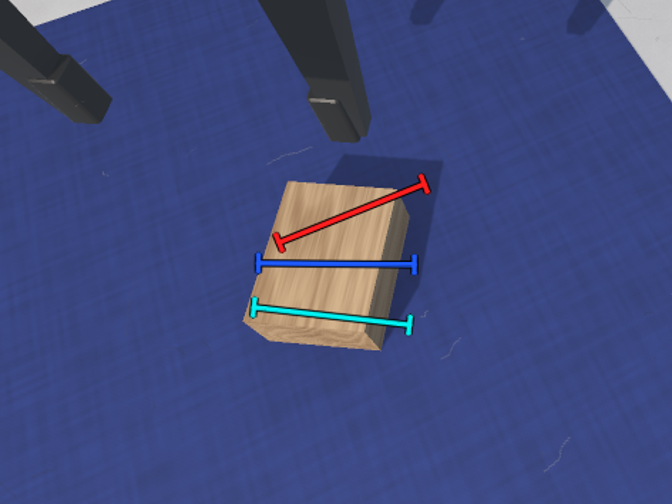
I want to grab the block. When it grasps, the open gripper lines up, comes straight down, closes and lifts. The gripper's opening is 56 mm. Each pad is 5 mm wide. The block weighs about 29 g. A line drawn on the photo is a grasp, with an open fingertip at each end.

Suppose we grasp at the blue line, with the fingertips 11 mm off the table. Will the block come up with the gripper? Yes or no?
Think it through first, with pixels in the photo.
Open fingertips: (258, 263) and (414, 264)
Way in: clear.
The fingers overlap it by 13 mm from their tips.
Width at the pads: 40 mm
Once gripped, the pads press on it head-on.
Weight: about 29 g
Center of mass: (333, 264), 1 mm horizontally from the middle of where it's gripped
The pads can hold that.
Answer: Yes
